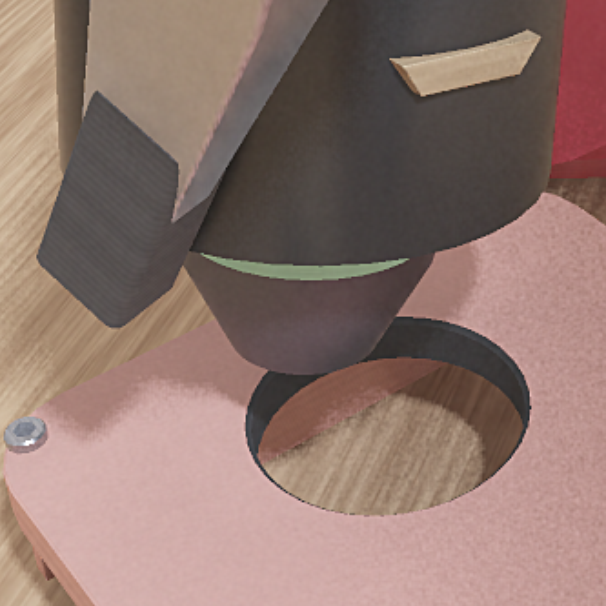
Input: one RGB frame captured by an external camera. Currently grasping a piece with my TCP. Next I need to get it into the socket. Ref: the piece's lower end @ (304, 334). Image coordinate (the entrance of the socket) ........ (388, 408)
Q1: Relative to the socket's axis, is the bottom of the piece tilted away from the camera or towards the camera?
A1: towards
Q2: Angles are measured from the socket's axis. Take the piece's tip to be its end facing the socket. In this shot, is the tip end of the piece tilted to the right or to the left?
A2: It's tilted to the left.
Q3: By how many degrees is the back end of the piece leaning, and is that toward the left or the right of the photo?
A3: 8°, toward the right.
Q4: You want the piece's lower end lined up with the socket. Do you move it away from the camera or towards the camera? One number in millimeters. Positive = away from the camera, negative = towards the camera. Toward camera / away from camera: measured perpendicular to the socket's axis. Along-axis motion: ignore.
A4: 0
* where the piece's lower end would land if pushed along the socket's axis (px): (315, 420)
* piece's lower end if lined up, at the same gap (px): (380, 323)
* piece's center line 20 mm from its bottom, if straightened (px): (287, 206)
